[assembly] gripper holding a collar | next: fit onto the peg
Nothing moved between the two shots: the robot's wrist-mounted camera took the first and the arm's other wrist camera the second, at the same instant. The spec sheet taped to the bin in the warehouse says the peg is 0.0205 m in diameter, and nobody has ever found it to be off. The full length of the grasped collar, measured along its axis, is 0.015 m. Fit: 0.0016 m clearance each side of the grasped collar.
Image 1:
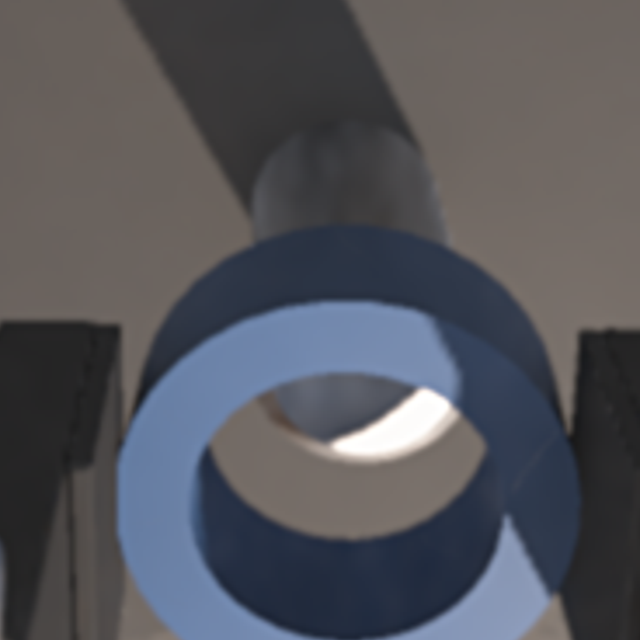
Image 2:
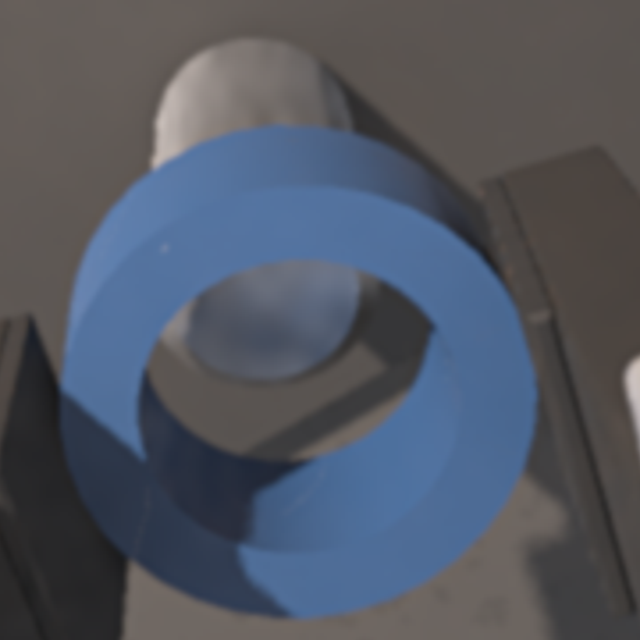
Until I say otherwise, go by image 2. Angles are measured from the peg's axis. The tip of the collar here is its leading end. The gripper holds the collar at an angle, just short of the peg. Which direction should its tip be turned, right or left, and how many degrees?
Right, 2.0 degrees

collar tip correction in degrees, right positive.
2.0

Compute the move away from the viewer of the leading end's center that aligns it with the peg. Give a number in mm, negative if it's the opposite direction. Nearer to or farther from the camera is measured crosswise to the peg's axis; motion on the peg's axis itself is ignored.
0.8

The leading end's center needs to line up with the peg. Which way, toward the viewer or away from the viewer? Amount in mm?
away, 0.8 mm

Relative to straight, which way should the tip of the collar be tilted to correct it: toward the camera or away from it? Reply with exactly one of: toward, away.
toward

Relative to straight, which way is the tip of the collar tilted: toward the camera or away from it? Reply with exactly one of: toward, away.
away
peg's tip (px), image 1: (364, 368)
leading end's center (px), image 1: (347, 416)
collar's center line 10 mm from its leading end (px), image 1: (346, 479)
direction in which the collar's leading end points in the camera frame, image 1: [0.05, -0.38, 0.92]
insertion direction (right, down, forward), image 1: [0.00, -0.35, 0.94]
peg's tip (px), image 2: (262, 293)
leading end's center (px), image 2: (285, 329)
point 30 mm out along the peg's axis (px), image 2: (272, 480)
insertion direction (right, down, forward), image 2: [0.00, -0.35, 0.94]
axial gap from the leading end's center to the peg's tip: 8.6 mm
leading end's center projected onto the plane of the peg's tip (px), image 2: (282, 283)
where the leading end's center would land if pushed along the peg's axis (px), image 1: (342, 372)

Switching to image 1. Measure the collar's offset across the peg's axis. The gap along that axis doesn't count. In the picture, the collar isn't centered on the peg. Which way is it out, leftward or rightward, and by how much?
Leftward, 1.9 mm

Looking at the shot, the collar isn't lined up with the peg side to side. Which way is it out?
Left
